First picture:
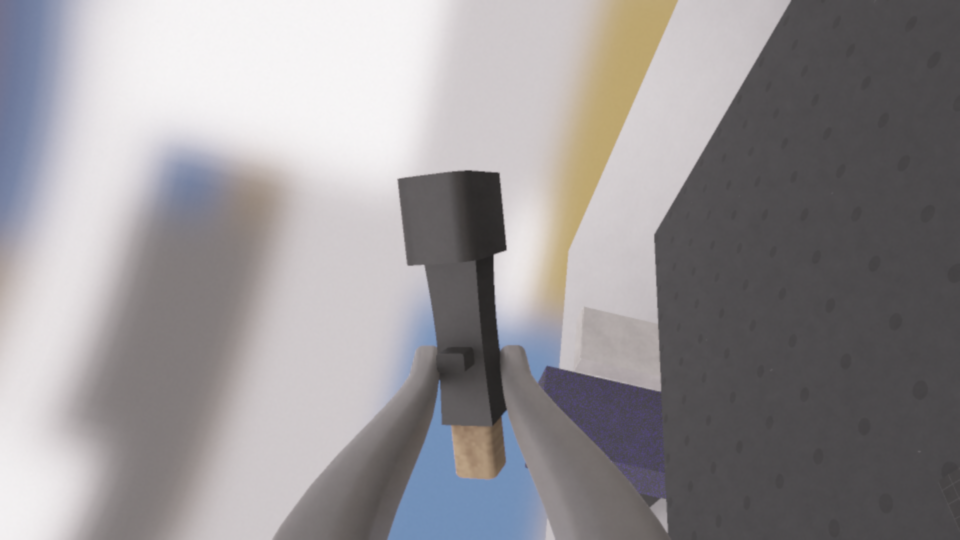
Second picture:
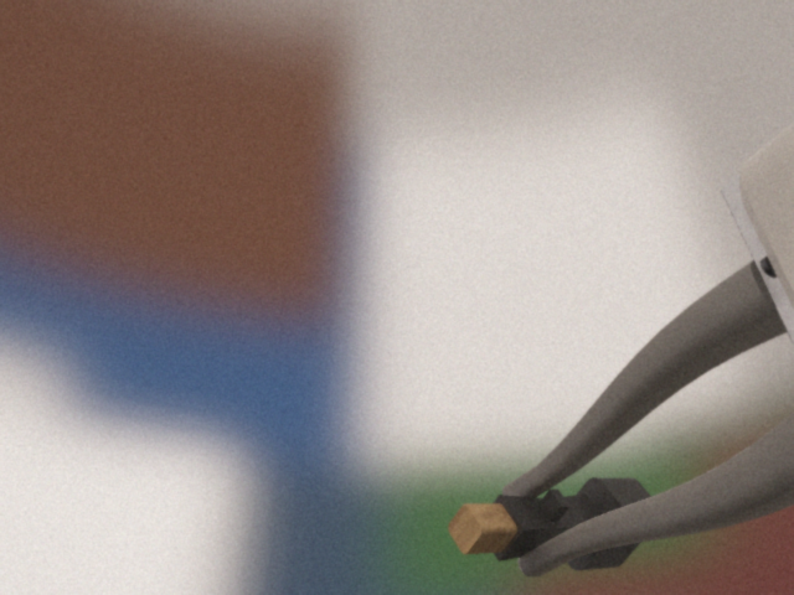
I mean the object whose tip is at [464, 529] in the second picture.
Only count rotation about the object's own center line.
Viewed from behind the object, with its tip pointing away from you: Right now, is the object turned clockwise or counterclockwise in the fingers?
clockwise
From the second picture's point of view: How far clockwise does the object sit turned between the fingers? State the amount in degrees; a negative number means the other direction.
-21
